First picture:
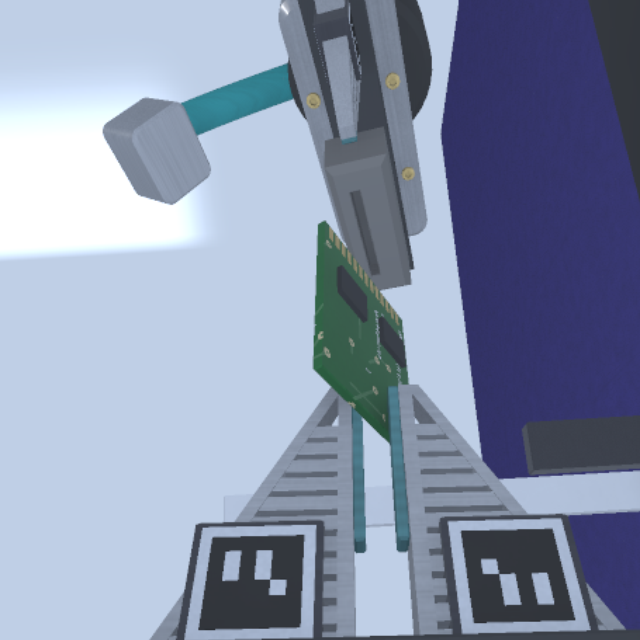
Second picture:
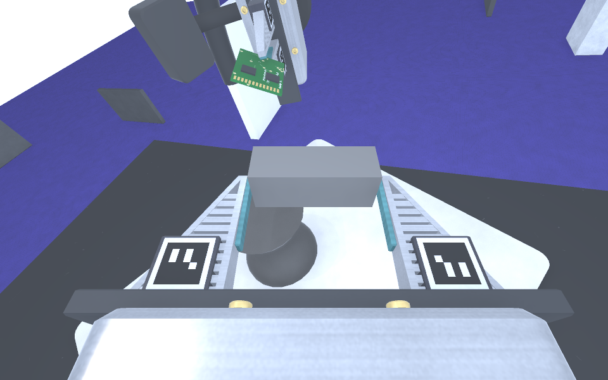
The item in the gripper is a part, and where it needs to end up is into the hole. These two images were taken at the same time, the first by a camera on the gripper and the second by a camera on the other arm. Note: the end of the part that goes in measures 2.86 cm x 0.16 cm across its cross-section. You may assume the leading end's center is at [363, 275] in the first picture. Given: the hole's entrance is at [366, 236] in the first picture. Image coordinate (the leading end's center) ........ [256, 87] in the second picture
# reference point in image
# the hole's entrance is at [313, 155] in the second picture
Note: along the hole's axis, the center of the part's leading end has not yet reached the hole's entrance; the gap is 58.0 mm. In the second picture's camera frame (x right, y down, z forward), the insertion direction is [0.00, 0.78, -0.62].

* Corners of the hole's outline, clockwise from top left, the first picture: [350, 193], [359, 190], [380, 274], [371, 276]
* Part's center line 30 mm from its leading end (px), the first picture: [368, 385]
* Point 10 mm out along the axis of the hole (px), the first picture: [367, 256]
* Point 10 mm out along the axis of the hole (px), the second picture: [313, 139]
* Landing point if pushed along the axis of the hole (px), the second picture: [240, 163]
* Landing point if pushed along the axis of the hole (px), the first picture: [357, 135]
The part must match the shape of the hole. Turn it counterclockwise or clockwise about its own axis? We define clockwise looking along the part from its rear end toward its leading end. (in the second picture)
Clockwise
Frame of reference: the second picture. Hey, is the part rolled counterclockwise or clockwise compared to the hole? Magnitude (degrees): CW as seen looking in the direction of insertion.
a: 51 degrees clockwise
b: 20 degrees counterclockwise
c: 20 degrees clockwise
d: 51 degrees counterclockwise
b
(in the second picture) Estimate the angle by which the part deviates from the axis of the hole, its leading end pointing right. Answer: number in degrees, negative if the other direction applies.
+1
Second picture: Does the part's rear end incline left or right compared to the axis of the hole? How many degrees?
Left, 1 degree
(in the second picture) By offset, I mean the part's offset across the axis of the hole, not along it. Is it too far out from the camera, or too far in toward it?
Too far out from the camera, 9 mm.
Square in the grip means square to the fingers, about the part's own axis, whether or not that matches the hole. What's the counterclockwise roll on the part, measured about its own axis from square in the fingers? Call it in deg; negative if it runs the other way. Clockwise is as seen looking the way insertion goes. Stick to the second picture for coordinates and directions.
+32
